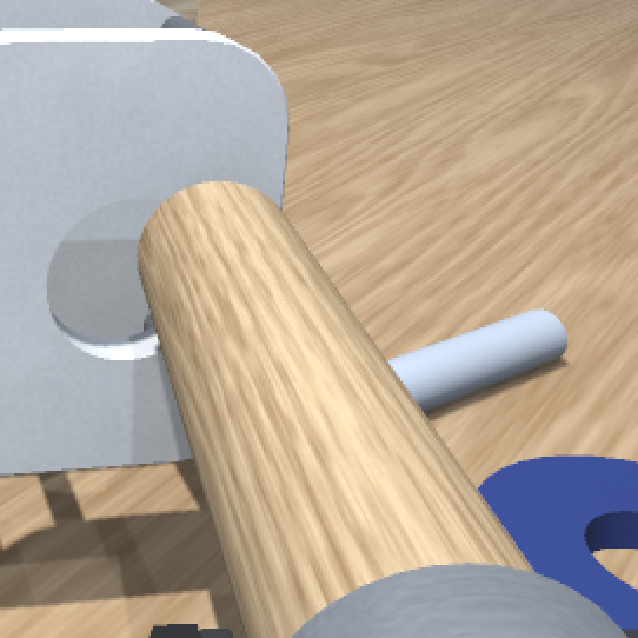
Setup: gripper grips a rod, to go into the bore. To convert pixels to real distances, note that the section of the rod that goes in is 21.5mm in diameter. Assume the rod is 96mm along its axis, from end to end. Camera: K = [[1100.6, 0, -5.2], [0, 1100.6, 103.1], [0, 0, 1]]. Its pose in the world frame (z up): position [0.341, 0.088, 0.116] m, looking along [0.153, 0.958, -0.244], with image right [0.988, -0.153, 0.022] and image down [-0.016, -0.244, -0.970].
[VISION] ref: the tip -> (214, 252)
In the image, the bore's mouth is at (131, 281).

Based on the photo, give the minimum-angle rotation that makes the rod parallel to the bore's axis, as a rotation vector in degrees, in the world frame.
[-1, 0, 10]
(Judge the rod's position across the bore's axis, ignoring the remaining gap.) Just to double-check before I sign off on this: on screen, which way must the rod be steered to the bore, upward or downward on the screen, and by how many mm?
Downward, 4.2 mm
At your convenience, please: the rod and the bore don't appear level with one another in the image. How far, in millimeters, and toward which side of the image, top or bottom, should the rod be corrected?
Toward the bottom, 4.2 mm
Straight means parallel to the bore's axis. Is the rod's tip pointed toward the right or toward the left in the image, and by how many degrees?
Toward the right, 10°
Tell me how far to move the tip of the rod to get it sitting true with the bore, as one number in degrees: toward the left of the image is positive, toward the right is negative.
10°
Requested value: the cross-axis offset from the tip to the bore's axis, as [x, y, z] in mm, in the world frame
[-11.0, -0.1, -4.4]
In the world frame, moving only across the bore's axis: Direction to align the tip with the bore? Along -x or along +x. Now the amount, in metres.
0.0110 m -x
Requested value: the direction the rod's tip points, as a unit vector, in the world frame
[0.16, 0.99, 0.01]
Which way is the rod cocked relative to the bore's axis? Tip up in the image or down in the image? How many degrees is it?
0°
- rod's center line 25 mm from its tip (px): (254, 336)
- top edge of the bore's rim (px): (134, 199)
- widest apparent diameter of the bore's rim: 173 px
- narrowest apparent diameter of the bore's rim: 155 px
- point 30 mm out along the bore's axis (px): (207, 388)
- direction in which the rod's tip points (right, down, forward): [0.01, -0.25, 0.97]
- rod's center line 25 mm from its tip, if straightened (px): (291, 333)
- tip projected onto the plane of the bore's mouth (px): (210, 247)
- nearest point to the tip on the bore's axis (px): (135, 286)
